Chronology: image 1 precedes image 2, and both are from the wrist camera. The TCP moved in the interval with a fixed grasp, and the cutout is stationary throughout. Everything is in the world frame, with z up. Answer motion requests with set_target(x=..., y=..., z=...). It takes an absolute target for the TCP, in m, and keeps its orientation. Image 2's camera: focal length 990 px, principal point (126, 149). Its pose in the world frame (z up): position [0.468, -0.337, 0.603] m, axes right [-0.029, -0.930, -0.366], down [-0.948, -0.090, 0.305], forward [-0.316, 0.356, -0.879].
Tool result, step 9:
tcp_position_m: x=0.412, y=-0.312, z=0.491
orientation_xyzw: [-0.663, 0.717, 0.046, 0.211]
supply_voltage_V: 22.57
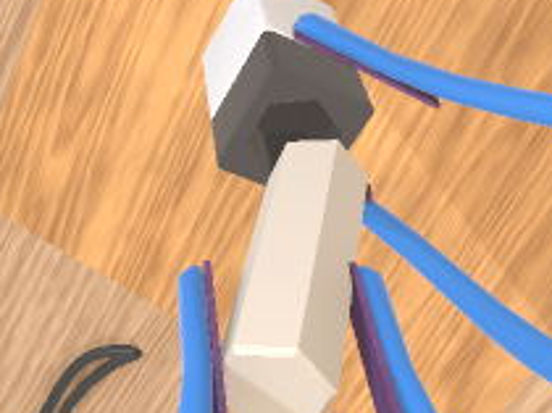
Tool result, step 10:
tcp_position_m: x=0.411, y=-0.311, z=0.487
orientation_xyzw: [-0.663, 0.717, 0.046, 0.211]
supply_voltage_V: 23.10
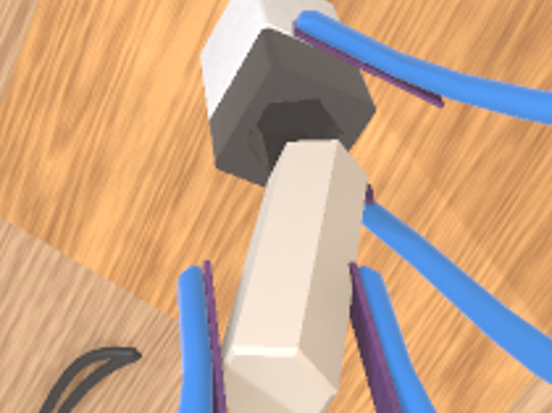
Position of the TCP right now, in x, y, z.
x=0.411, y=-0.311, z=0.487
